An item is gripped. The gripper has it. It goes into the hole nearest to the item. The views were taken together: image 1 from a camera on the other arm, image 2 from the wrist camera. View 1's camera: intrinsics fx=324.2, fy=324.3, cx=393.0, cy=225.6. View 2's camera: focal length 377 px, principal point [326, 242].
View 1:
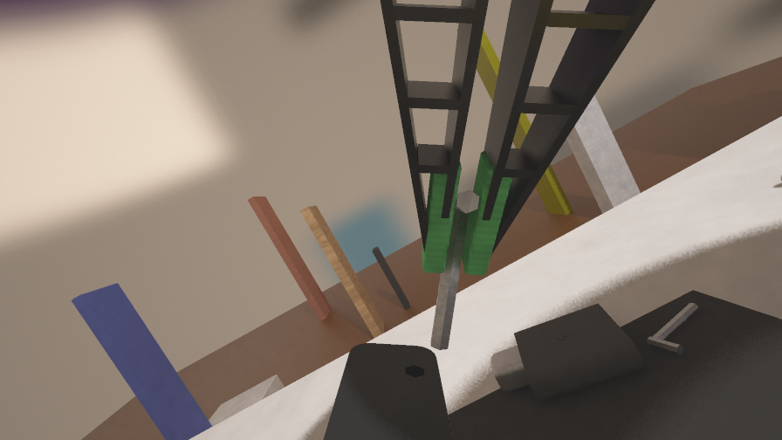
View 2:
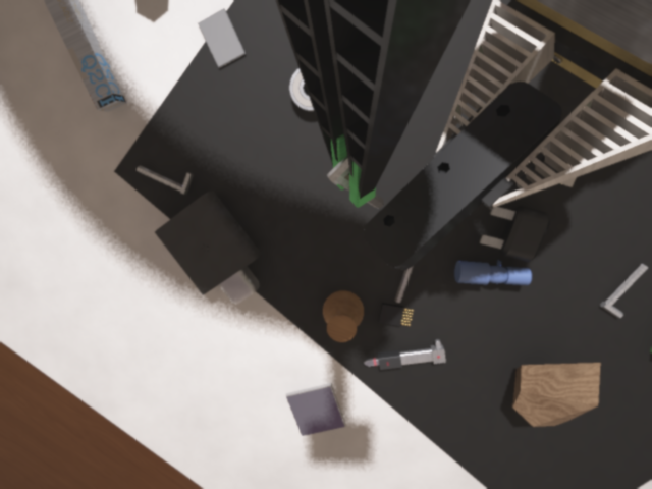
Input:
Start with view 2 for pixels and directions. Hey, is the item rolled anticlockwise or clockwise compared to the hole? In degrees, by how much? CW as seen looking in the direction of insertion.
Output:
clockwise, 4°
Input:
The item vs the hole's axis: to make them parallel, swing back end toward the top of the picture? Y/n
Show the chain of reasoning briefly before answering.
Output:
Tip at [379, 203]
30 mm back along its center line: [348, 182]
If it were straight, that would be at [354, 183]
The difference has a component of 2.3 px toward the top of the picture
At about 2.47 px/mm, that's 2.3 / 2.47 = 0.9 mm
Its back end leans asin(0.9 / 30) = 2° that way, so its tip points toward the bottom of the picture
=> no
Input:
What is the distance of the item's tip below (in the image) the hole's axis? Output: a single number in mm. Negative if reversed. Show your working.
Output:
Tip at [379, 203], hole at [389, 220]
Gap along the axis ≈ 9.3 mm
Pushed straight in, it lands at [385, 208]
Its miss has a component of 12.7 px toward the top of the picture
Scale that way ≈ 2.05 px/mm
Offset = 12.7 / 2.05 = 6.2 mm
=> -6.2
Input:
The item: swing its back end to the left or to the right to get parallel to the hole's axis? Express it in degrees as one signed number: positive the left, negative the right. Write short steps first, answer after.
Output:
Tip at [379, 203]
30 mm back along its center line: [348, 182]
If it were straight, that would be at [354, 183]
The difference has a component of 6.5 px to the left
At about 2.43 px/mm, that's 6.5 / 2.43 = 2.7 mm
Its back end leans asin(2.7 / 30) = 5° that way, so its tip points to the right
=> -5
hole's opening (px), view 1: [414, 371]
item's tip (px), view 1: [439, 346]
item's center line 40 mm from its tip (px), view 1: [461, 197]
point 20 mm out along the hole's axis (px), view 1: [419, 303]
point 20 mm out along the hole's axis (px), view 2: [375, 210]
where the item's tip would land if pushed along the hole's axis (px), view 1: [436, 378]
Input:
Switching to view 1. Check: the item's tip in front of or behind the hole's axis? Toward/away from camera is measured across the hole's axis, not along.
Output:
in front
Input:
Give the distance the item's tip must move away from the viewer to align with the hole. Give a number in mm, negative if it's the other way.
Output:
2.0
